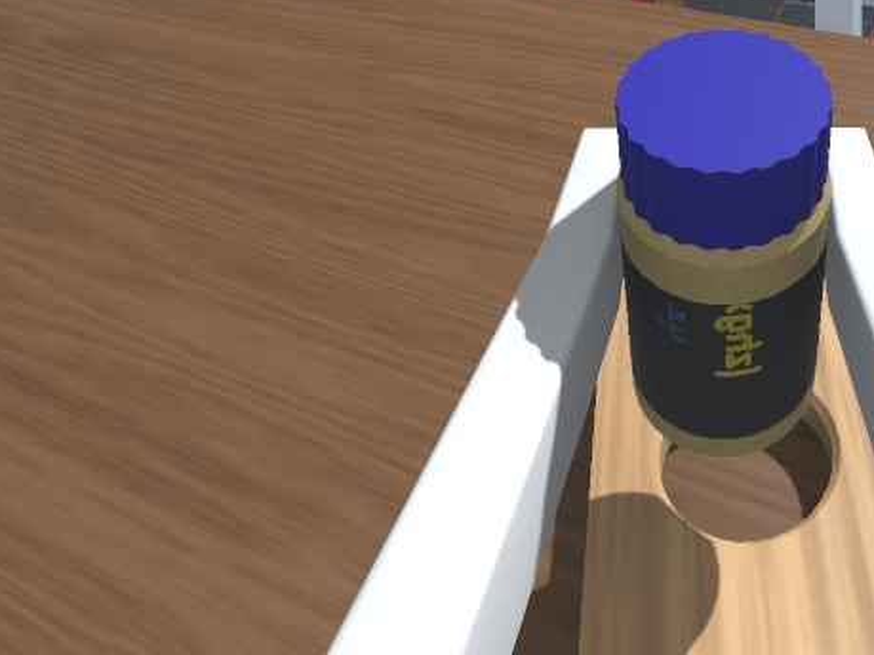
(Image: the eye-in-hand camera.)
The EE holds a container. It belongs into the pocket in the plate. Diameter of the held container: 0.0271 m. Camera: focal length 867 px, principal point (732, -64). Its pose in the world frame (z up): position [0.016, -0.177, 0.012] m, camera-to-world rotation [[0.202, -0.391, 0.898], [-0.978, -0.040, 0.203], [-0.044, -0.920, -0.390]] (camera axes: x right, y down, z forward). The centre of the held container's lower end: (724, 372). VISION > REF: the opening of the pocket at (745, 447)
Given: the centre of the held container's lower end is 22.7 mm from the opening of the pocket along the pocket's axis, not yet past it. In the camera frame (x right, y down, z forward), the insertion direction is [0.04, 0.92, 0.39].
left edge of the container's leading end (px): (646, 376)
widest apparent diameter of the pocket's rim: 175 px
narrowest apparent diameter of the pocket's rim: 162 px
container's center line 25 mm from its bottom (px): (724, 259)
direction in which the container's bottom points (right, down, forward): [-0.01, 0.86, 0.50]
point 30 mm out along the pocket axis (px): (737, 310)
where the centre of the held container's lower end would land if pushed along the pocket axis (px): (730, 475)
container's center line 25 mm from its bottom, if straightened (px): (715, 241)
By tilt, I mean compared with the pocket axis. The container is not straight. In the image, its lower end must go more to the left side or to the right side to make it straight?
right
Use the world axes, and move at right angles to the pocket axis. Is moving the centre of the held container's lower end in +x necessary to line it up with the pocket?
yes
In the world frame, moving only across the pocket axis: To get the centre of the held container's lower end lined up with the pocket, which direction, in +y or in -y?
-y
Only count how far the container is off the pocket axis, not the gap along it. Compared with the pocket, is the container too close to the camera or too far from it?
Too close
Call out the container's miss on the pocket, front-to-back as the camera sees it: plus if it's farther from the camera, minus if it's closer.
-4.6 mm
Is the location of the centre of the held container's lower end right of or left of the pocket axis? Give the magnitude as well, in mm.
2.6 mm left
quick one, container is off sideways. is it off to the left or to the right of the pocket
to the left
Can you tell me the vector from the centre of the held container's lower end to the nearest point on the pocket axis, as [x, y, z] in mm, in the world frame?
[5.1, -1.4, 0.0]
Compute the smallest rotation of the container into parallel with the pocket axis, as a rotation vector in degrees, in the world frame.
[-4, 6, 0]
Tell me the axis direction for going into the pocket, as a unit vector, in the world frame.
[0.00, 0.00, -1.00]
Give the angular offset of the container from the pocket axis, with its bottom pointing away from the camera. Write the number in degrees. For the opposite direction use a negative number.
7
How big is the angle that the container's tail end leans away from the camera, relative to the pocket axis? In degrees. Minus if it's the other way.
-7
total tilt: 8 degrees
